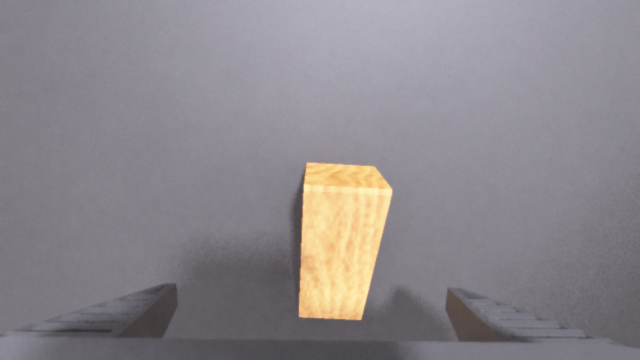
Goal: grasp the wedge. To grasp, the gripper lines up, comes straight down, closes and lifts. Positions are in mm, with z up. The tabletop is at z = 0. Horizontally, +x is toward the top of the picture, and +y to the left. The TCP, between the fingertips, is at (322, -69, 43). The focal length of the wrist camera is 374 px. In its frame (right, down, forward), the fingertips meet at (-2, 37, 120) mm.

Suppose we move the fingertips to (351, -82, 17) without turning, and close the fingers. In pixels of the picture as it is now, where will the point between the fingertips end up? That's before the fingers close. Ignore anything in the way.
(347, 188)

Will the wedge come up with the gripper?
Yes.

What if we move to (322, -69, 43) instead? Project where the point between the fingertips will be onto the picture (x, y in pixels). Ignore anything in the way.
(312, 298)

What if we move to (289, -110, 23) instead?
(418, 343)

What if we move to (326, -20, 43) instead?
(157, 287)

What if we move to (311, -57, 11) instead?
(283, 279)

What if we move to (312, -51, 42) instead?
(258, 322)
